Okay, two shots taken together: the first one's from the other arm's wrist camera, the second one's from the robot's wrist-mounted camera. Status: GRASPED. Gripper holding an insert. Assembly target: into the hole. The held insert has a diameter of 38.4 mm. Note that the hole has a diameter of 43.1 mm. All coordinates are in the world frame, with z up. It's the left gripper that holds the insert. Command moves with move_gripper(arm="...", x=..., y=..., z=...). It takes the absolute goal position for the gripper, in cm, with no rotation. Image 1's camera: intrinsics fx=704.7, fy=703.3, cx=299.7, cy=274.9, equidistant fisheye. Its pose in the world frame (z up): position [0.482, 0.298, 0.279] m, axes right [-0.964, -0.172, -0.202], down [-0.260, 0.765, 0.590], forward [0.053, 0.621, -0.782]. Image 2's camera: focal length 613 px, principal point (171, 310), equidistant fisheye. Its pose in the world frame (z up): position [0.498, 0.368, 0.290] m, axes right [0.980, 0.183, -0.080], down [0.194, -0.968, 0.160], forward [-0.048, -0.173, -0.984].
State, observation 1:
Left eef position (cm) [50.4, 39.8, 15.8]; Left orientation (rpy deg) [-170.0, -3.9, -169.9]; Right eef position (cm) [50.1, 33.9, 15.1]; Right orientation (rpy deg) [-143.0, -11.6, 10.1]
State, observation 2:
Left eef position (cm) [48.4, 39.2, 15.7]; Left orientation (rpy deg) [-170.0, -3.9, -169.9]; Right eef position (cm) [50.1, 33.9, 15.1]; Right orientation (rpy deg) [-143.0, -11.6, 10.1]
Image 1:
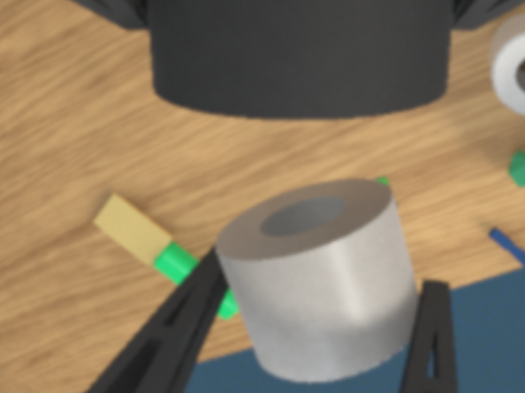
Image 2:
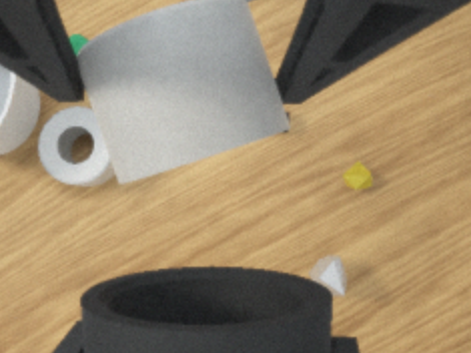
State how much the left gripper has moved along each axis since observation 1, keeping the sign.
[-2.0, -0.6, -0.1]

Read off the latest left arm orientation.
[-170.0, -3.9, -169.9]
